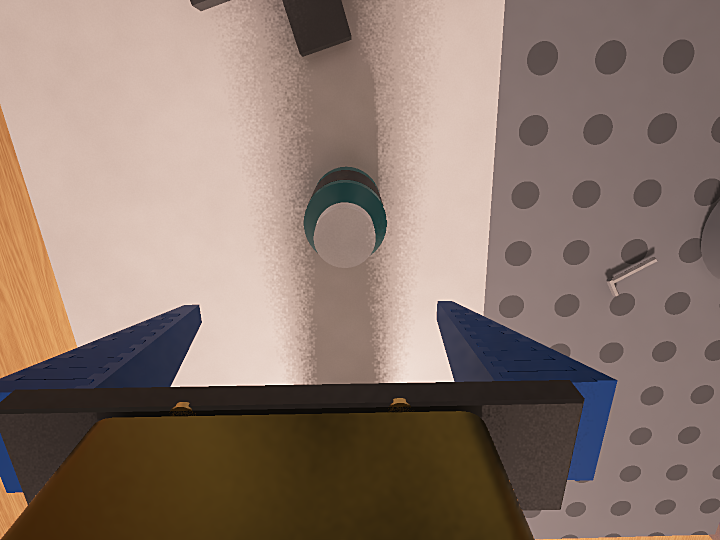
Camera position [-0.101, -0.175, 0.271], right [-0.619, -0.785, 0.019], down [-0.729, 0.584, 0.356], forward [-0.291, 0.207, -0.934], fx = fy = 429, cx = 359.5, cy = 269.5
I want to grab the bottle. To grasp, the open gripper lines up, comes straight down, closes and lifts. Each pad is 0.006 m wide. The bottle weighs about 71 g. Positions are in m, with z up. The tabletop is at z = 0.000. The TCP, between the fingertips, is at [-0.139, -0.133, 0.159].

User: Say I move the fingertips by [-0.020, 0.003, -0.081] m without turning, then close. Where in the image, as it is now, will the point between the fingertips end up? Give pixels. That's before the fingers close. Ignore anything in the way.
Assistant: [353, 269]

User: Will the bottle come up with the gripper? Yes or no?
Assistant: No

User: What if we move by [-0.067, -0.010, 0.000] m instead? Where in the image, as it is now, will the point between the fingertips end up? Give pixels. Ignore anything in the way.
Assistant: [474, 437]

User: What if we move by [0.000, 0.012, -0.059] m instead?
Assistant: [307, 264]

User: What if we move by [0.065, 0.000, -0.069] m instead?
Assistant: [225, 118]

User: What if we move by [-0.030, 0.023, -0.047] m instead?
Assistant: [330, 341]
